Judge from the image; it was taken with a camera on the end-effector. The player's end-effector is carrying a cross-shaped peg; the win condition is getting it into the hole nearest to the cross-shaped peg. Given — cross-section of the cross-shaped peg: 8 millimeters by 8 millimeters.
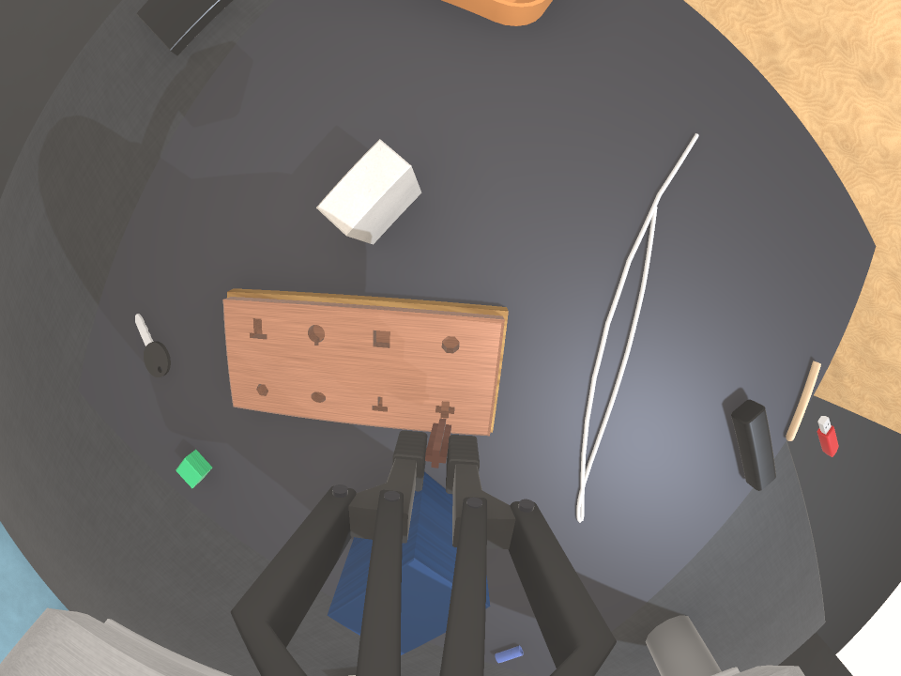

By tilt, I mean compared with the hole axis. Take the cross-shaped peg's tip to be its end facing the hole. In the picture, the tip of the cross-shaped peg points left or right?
right

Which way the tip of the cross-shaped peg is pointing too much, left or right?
It points too much to the right.

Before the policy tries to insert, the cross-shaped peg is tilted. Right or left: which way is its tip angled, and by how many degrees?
Right, 4 degrees

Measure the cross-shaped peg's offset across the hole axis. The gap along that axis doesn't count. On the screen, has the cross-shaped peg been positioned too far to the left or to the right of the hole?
It has been positioned too far to the left.

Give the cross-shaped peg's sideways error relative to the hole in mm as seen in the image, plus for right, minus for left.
-0.8 mm

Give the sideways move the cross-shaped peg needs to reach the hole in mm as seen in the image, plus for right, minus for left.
+0.8 mm
